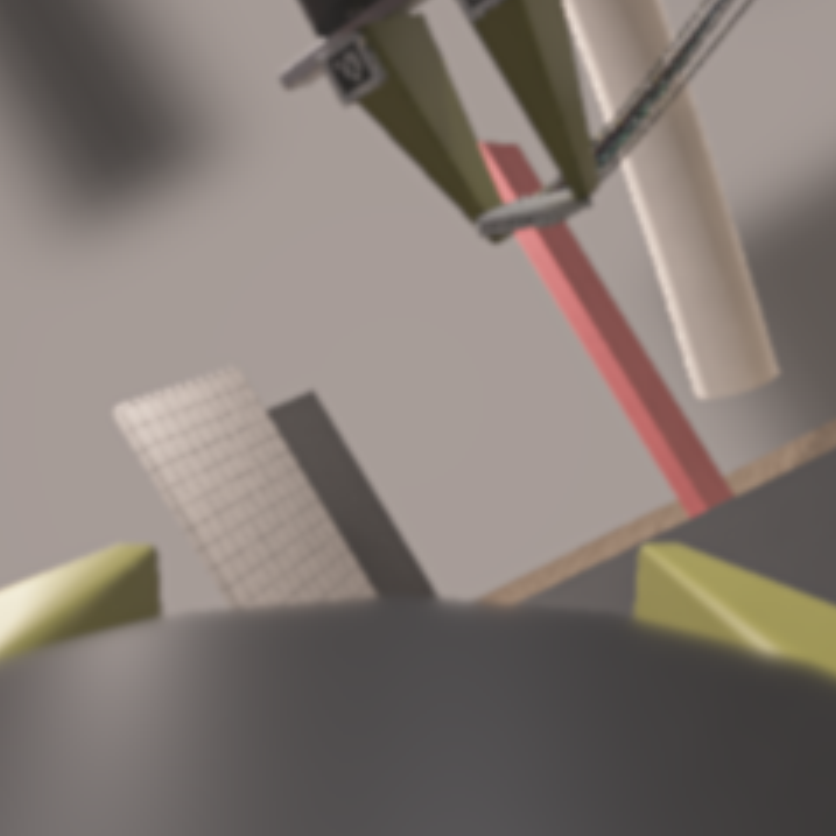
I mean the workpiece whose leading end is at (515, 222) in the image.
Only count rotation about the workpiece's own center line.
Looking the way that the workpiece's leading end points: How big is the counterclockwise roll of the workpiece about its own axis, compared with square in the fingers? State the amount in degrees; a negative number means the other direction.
16
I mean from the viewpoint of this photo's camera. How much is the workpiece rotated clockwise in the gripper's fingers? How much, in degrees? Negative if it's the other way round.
16
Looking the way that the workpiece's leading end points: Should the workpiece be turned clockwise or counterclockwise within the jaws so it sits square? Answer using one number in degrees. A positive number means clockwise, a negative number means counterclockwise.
16
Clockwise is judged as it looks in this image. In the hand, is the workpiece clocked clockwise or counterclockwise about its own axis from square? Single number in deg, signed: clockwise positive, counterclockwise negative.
16
